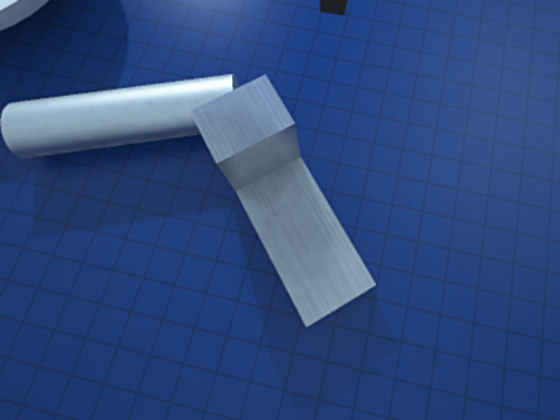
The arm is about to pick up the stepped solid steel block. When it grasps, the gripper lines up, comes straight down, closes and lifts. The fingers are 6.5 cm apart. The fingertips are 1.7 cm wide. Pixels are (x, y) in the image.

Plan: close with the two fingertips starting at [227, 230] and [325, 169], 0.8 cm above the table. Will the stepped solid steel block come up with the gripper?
Yes.
